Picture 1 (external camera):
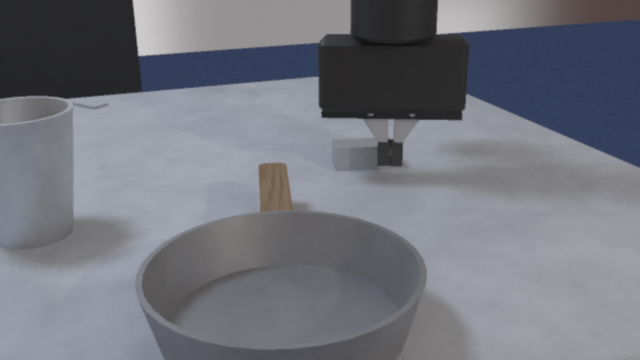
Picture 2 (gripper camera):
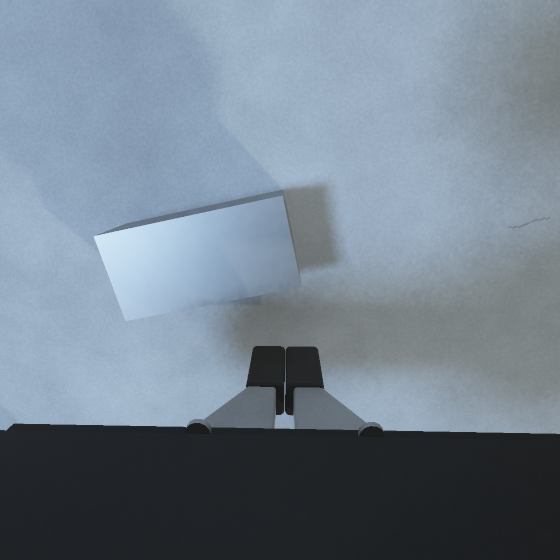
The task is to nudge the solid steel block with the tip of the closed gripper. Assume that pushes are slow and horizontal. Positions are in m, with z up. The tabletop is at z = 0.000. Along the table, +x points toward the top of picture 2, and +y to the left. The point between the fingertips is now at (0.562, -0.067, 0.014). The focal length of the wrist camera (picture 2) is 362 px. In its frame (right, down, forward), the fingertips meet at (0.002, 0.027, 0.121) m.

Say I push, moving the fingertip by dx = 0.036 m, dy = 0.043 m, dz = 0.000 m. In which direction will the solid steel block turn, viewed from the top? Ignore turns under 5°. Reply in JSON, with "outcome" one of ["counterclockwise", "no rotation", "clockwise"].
{"outcome": "clockwise"}

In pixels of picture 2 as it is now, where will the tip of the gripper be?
(143, 254)

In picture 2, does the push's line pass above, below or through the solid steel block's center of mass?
Below it
